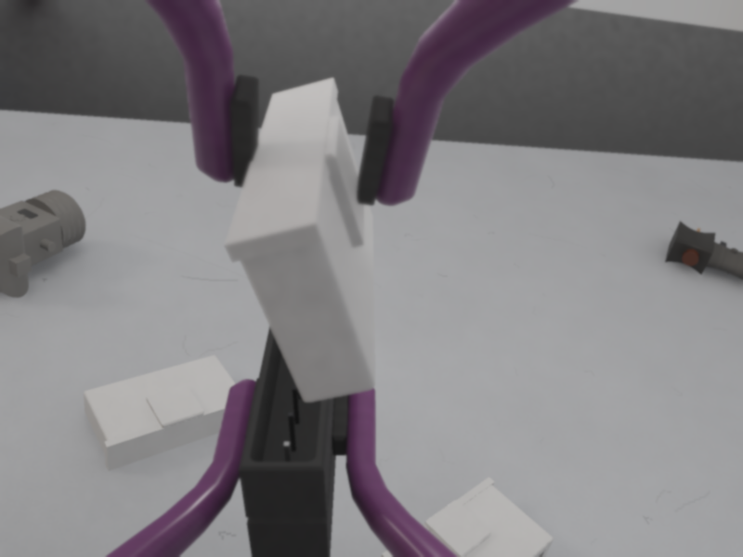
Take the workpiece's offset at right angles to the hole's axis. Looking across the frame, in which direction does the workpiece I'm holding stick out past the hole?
To the right.
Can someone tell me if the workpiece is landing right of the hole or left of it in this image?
It's landing right of it.
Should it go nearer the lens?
No
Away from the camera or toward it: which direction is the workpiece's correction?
Away from the camera.
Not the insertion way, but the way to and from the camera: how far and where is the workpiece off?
9.2 mm too close to the camera
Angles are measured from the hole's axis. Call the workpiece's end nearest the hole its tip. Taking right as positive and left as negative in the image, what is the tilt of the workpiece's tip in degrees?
15°
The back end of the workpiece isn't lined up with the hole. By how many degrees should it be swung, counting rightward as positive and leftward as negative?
+15°
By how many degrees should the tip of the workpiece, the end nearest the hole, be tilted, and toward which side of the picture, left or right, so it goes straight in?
15° to the left
